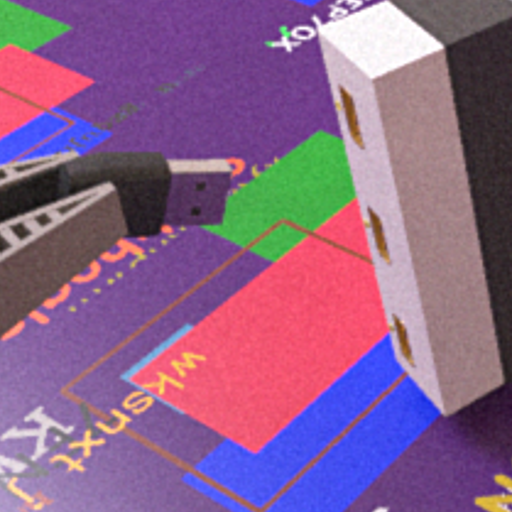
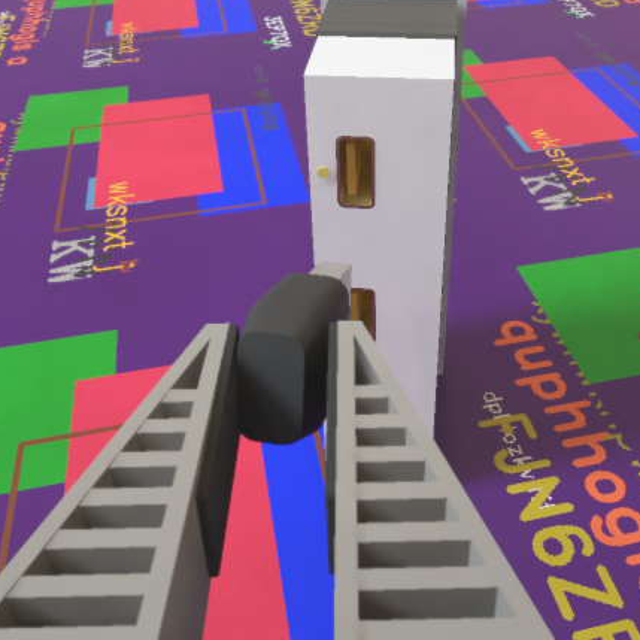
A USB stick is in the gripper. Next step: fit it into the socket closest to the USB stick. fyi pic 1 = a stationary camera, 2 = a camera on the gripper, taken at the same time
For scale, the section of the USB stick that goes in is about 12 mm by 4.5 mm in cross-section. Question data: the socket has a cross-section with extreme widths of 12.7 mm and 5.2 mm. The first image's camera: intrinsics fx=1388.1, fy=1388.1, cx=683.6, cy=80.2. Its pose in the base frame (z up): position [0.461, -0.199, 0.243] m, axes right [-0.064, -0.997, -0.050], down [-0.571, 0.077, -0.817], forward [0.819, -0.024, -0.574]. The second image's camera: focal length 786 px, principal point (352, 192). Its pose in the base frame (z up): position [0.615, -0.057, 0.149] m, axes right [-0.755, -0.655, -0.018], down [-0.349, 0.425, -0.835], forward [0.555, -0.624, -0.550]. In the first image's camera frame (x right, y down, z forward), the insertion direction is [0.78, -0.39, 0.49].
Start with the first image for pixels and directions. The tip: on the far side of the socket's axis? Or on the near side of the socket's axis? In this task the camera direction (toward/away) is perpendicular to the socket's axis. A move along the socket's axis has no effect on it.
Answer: far side

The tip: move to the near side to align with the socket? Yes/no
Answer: yes

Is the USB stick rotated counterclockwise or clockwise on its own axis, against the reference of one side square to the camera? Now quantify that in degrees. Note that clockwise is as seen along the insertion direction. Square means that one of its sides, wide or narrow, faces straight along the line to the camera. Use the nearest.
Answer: 30° clockwise

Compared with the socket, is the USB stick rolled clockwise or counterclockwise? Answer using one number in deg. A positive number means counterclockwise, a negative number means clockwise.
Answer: 0

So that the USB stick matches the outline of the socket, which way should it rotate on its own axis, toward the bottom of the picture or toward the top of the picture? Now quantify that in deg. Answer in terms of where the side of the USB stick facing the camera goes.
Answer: 0°

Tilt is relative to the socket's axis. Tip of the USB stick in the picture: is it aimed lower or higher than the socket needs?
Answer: lower

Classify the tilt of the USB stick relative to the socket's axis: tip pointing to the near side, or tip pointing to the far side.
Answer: far side

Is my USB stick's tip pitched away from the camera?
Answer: Yes.
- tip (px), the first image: (224, 192)
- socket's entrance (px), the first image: (351, 117)
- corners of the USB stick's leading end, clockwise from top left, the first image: (226, 158), (233, 170), (222, 225), (215, 213)
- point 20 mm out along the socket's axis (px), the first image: (258, 159)
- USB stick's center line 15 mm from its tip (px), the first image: (144, 194)
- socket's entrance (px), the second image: (355, 173)
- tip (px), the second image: (334, 304)
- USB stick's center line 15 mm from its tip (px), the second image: (306, 341)
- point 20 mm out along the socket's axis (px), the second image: (341, 247)
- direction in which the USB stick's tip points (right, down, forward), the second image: [0.20, -0.15, 0.97]
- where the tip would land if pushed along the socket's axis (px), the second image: (355, 193)
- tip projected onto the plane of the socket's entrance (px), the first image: (355, 133)

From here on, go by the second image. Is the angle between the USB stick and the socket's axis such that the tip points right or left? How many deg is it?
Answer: 10° right

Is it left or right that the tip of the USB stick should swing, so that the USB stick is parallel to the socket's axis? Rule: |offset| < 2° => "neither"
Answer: left

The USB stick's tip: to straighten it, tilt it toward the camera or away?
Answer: Toward, by 23°.

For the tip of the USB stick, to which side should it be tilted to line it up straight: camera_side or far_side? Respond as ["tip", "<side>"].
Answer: ["tip", "camera_side"]
